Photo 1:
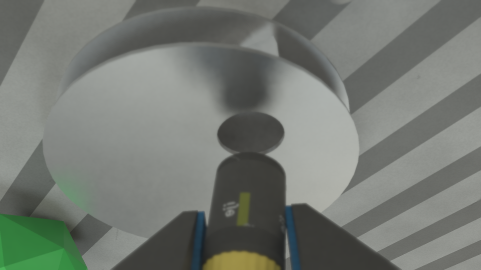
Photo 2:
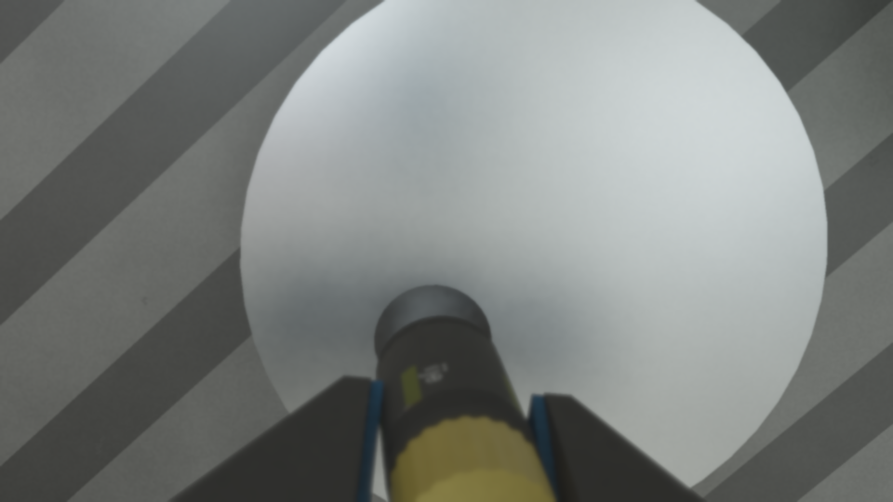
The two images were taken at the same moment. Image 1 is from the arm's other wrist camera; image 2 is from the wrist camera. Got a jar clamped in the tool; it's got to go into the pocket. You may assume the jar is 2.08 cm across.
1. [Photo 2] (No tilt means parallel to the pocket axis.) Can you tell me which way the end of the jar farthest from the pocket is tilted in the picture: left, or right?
Right
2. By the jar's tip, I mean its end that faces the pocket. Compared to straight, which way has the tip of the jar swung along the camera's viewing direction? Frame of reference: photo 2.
Toward the camera
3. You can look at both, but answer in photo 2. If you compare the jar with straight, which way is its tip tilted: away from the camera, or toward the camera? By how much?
Toward the camera, 8 degrees
